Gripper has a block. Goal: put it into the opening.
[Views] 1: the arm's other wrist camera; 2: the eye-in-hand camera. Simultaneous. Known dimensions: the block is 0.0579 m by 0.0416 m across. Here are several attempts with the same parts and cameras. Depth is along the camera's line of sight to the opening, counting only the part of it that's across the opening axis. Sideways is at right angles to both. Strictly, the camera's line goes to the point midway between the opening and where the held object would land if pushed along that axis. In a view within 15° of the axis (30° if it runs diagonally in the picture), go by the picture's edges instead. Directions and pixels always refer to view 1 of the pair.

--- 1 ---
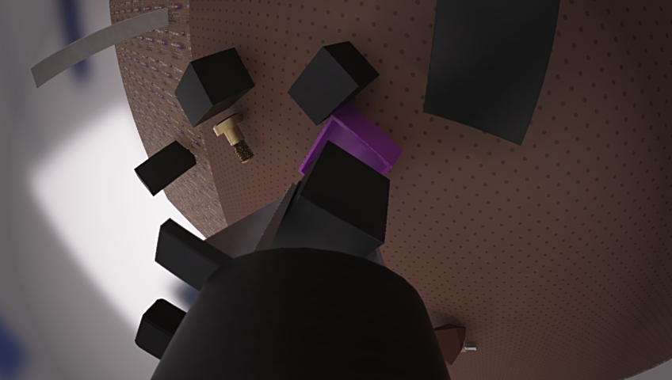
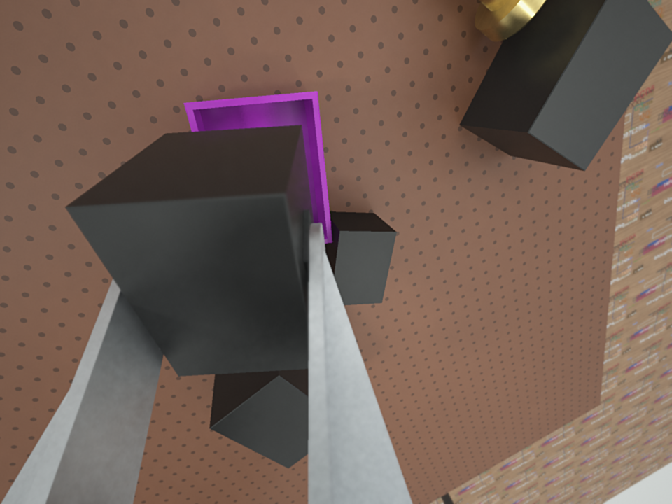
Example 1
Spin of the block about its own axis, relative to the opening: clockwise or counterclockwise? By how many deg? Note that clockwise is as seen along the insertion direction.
0.0 deg
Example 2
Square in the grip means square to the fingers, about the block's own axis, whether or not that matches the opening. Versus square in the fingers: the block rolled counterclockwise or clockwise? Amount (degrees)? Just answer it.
0.0 deg
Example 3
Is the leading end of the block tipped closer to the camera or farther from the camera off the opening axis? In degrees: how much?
11.1 deg farther
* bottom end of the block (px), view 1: (334, 190)

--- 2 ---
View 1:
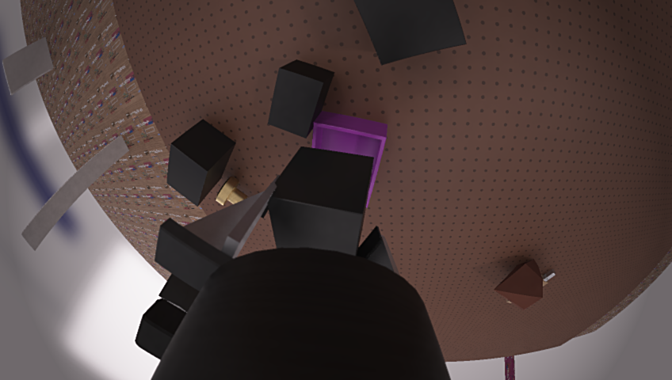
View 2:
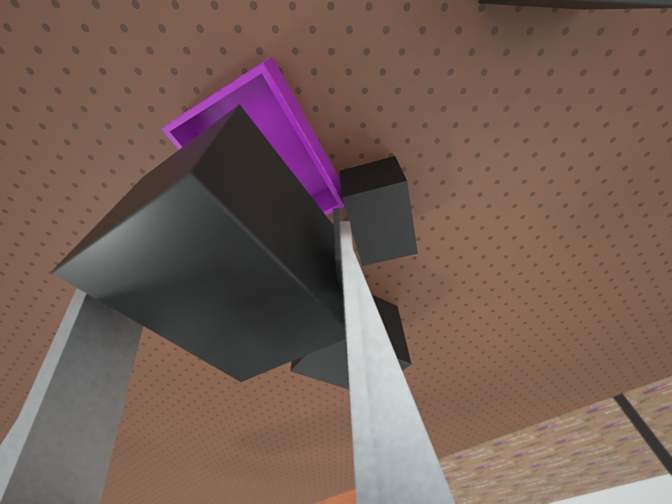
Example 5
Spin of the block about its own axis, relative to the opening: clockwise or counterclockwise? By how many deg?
4.4 deg counterclockwise
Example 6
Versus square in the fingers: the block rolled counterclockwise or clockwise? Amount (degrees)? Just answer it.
28.5 deg counterclockwise
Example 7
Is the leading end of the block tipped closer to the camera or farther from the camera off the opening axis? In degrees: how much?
2.3 deg farther
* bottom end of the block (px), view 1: (334, 191)

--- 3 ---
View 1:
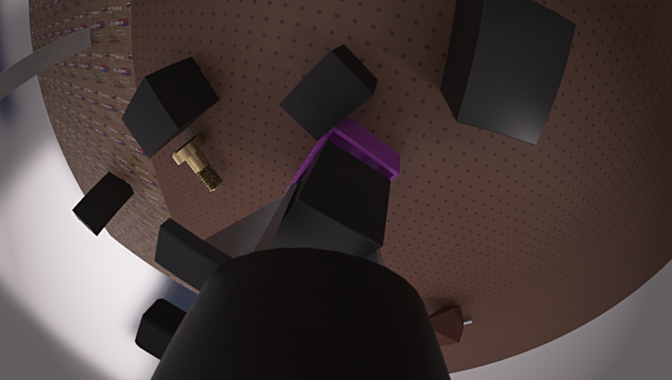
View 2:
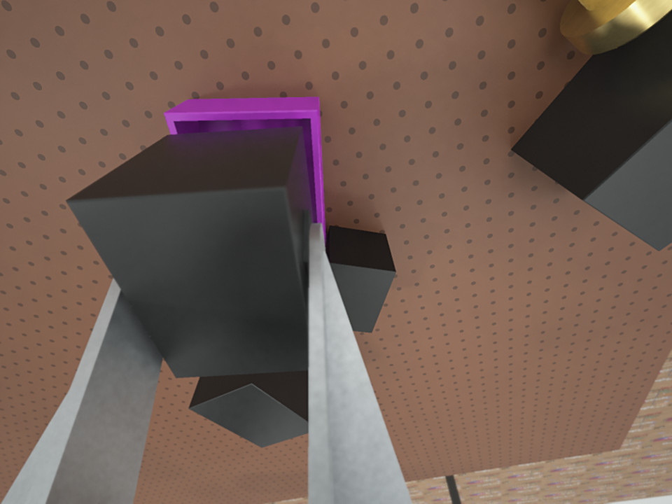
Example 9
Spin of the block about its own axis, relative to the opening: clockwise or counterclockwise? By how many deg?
2.3 deg counterclockwise
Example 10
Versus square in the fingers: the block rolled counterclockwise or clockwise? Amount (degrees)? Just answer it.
0.0 deg
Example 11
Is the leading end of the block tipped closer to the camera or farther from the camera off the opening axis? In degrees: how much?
1.2 deg closer
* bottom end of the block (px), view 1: (334, 190)

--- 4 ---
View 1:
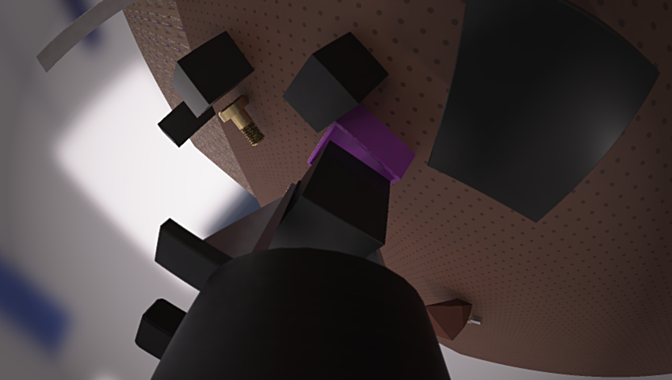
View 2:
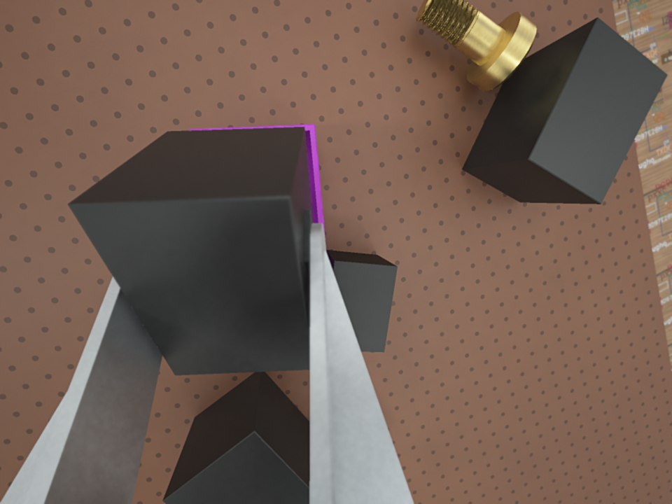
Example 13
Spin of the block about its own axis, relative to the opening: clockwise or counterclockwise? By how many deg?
0.1 deg clockwise
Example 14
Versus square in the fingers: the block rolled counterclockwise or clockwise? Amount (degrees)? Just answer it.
1.6 deg clockwise
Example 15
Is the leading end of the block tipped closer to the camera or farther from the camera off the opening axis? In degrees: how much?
26.3 deg farther
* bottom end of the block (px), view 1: (334, 190)

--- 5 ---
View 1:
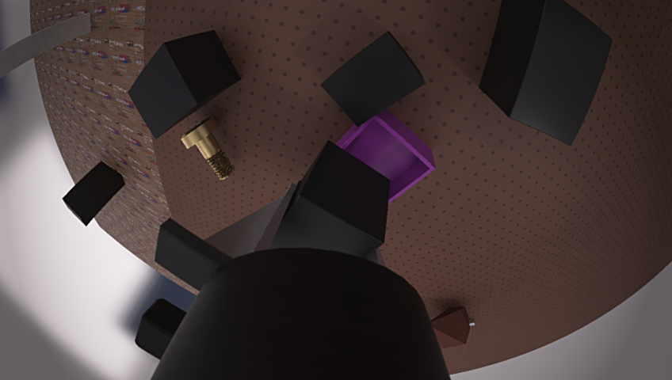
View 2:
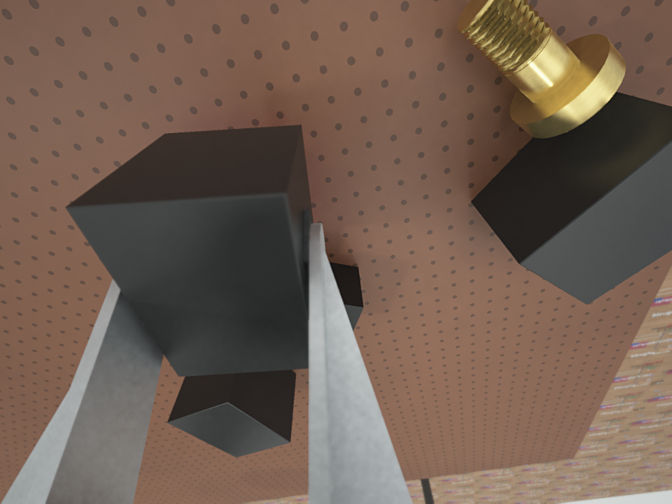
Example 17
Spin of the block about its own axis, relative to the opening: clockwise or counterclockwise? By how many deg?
5.5 deg counterclockwise
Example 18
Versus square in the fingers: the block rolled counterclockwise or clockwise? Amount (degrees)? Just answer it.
0.0 deg
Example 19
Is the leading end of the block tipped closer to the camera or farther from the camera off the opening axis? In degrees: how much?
0.0 deg
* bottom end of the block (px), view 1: (334, 190)
